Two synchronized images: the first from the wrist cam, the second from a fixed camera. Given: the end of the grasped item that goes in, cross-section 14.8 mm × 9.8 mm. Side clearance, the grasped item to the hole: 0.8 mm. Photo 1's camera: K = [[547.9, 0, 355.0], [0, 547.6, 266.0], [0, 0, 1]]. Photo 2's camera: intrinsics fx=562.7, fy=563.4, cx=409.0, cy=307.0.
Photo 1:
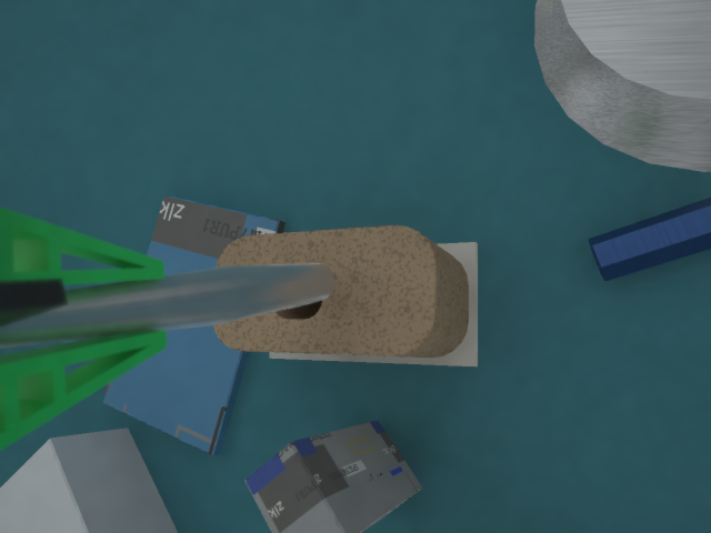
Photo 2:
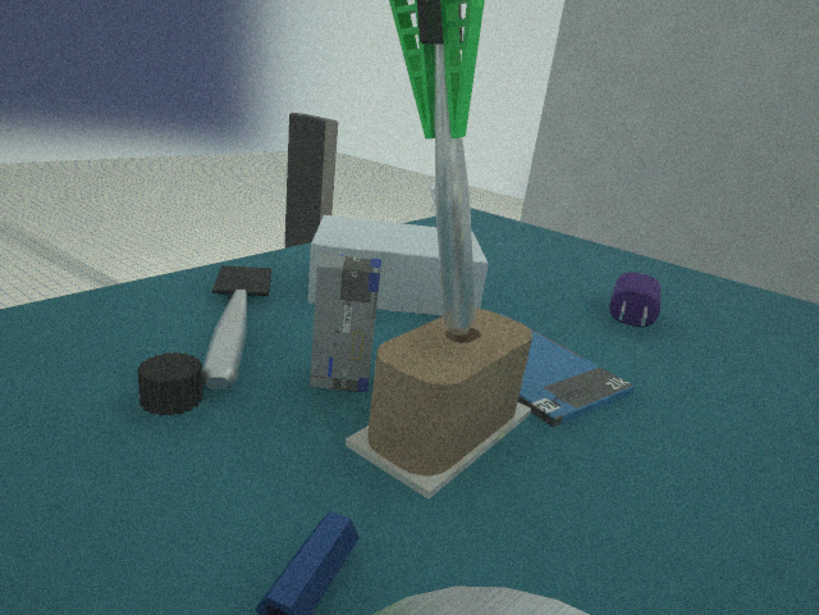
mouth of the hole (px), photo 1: (296, 298)
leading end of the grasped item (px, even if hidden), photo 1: (314, 283)
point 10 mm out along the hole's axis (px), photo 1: (277, 294)
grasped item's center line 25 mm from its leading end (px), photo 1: (271, 289)
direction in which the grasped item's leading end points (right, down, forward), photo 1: [0.31, -0.02, 0.95]
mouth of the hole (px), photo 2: (463, 334)
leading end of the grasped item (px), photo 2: (460, 330)
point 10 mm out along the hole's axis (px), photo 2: (467, 310)
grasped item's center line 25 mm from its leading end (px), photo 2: (456, 265)
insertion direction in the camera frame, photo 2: [-0.12, 0.91, 0.39]
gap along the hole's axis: 5.4 mm
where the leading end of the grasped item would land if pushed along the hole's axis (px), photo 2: (458, 343)
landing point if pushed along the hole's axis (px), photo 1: (323, 286)

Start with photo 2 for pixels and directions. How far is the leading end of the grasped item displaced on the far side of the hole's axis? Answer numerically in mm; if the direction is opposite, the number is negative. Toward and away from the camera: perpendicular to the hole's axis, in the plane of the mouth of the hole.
-8.9

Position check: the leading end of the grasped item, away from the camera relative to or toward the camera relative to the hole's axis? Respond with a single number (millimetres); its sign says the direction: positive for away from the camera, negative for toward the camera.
-8.9

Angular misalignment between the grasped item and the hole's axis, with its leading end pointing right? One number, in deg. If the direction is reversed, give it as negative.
12.2

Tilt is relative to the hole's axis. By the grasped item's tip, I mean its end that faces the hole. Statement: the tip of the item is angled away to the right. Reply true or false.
true

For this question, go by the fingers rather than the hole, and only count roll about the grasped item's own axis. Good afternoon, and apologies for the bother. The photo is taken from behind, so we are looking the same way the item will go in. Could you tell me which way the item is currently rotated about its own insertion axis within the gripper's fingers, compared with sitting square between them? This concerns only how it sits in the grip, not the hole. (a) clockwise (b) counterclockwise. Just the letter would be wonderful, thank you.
b

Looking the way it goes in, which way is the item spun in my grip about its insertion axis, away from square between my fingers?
Counterclockwise

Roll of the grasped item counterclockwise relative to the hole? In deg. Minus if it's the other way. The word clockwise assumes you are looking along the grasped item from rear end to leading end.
14.4

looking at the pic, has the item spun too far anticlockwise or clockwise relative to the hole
anticlockwise

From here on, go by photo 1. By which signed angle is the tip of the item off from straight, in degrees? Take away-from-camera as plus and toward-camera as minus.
+8.4°

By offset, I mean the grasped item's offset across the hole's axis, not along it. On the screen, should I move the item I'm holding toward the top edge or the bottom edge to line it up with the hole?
bottom

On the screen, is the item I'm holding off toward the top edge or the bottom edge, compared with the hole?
top
